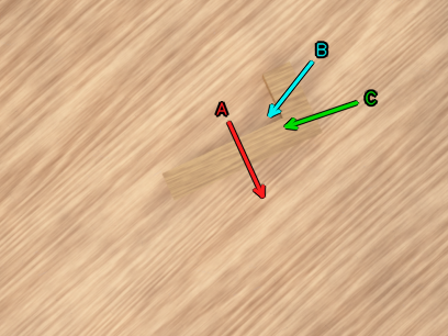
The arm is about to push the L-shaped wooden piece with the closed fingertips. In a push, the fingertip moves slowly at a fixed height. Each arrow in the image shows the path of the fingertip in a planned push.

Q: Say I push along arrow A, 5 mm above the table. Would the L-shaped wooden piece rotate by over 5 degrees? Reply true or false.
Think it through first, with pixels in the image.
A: The push goes from (229, 122) to (262, 196).
In the image, it goes mostly down.
The center of mass is at (252, 138).
The push's line passes left of the center of mass.
Pushing down, left of the center of mass, turns it counterclockwise.
Answer: true
